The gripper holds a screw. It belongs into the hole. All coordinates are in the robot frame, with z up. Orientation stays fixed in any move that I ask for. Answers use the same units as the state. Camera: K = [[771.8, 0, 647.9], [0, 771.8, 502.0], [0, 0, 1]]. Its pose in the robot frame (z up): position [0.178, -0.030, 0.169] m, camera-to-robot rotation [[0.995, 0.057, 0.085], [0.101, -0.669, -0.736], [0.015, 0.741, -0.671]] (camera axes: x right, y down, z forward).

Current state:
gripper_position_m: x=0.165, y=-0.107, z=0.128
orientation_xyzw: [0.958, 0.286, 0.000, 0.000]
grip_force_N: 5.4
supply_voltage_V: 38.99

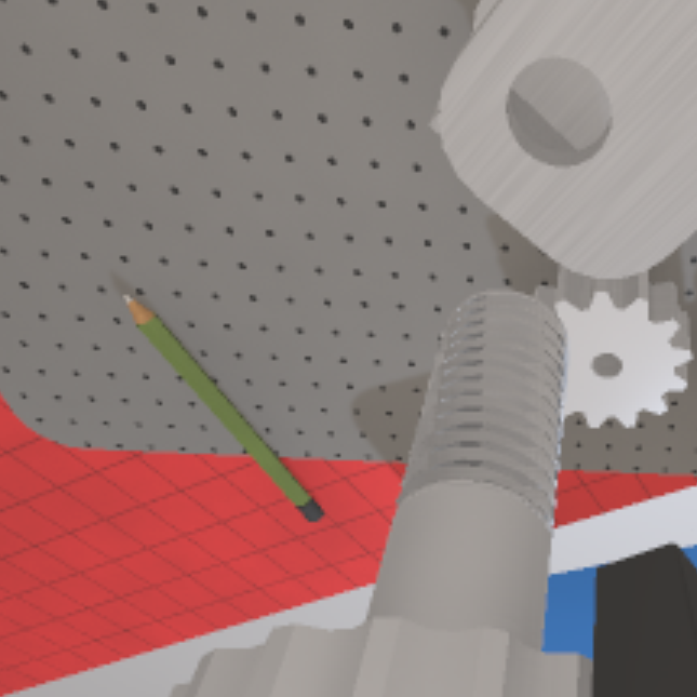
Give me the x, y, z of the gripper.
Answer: x=0.165, y=-0.107, z=0.128

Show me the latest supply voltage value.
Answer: 38.99 V

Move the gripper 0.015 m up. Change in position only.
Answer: x=0.000, y=0.000, z=0.015
